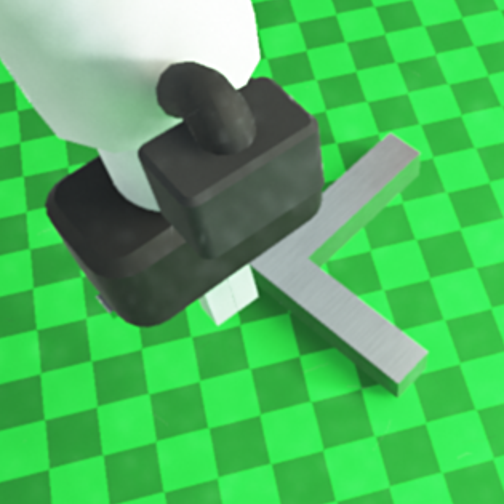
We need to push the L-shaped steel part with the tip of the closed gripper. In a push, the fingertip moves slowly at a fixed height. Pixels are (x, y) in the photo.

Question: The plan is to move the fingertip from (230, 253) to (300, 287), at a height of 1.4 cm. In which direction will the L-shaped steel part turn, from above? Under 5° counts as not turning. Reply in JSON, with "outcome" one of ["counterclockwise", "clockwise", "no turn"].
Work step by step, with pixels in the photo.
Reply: In the photo, it goes mostly right.
The center of mass is at (343, 260).
The push's line passes below the center of mass.
Pushing right, below the center of mass, turns it counterclockwise.
Answer: {"outcome": "counterclockwise"}
